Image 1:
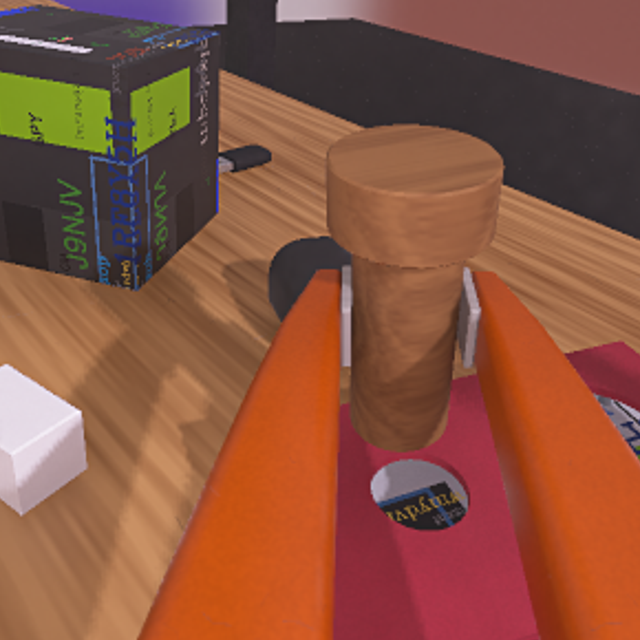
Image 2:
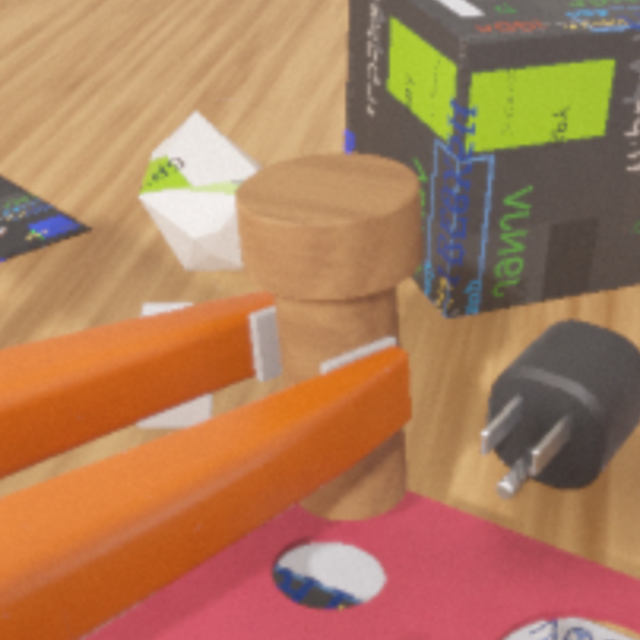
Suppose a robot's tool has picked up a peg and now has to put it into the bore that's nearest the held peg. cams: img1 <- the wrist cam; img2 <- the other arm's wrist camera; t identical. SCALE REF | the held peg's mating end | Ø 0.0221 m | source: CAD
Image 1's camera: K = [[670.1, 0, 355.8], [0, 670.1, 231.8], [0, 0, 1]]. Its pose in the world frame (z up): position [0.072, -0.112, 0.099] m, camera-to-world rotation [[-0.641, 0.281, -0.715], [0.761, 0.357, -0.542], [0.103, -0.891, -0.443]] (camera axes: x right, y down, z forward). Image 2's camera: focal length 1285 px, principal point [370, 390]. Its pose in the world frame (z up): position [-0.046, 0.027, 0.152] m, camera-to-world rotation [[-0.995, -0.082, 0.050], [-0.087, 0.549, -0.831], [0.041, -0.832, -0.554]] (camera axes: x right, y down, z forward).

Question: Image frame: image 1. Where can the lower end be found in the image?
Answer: [398, 413]
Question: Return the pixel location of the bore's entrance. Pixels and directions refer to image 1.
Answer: [420, 488]
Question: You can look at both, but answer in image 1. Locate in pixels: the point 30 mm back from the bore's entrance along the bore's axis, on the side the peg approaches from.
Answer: [441, 382]
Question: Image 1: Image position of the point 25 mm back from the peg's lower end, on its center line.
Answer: [403, 325]
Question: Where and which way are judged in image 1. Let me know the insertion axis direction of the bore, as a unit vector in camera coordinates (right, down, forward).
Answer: [-0.10, 0.89, 0.44]
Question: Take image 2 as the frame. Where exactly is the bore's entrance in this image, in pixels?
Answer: [328, 570]
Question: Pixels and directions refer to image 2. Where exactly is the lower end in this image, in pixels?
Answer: [351, 486]
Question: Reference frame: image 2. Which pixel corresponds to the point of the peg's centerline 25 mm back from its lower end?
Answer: [342, 378]
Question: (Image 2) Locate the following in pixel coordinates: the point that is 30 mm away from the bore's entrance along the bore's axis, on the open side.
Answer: [332, 447]
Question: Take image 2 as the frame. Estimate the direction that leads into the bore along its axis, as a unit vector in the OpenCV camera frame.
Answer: [-0.04, 0.83, 0.55]
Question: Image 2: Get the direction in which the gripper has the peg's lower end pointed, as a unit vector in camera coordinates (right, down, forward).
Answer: [0.06, 0.85, 0.52]
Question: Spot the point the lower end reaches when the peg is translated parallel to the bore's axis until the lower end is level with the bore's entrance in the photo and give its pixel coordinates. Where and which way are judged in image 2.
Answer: [349, 537]
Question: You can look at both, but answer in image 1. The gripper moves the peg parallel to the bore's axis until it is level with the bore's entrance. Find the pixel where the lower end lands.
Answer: [391, 456]
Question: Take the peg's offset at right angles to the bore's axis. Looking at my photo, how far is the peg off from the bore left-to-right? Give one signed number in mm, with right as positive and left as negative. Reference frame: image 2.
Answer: +3.9 mm
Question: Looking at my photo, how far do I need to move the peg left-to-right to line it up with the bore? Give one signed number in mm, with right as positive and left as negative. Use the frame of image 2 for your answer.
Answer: -3.9 mm
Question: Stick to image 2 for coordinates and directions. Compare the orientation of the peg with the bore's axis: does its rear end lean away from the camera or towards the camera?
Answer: Away
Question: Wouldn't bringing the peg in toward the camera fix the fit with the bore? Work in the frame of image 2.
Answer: Yes
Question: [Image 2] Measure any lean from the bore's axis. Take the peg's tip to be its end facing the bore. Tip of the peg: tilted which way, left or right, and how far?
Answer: 6° to the right
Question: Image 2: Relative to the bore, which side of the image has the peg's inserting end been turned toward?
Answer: Right
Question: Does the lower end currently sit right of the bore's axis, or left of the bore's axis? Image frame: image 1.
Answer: Left
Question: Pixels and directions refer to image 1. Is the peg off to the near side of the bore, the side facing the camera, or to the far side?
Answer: far
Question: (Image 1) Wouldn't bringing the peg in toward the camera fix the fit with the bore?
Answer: Yes
